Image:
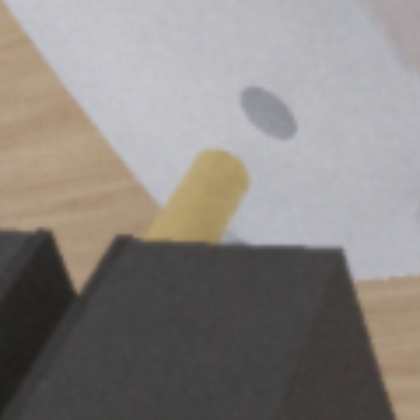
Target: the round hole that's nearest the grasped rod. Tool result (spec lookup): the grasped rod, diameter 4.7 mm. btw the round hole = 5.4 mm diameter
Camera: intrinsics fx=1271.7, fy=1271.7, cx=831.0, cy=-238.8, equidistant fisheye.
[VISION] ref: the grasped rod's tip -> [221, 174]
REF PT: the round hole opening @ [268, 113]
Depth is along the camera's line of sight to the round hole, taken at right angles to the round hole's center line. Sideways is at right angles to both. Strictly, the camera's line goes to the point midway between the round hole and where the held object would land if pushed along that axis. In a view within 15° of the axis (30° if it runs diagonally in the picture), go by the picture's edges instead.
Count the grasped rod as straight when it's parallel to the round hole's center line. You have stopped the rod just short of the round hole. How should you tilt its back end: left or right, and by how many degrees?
Left, 5°
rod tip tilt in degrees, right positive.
-5
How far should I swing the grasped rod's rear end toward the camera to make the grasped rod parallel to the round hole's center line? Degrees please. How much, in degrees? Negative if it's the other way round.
-19
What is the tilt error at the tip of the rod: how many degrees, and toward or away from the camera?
19° away from the camera
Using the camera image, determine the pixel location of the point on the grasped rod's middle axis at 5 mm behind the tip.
[198, 212]
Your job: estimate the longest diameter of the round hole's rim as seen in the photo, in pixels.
69 px
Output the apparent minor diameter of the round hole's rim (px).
37 px
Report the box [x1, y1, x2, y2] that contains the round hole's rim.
[239, 86, 296, 140]
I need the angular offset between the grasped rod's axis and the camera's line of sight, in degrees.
41°
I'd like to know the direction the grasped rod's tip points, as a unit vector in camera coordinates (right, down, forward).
[-0.07, -0.27, 0.96]
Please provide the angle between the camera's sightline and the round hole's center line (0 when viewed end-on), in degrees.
57°
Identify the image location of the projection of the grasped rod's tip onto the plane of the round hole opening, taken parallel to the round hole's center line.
[268, 116]
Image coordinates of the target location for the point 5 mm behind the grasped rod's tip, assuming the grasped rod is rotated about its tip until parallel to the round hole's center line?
[185, 218]
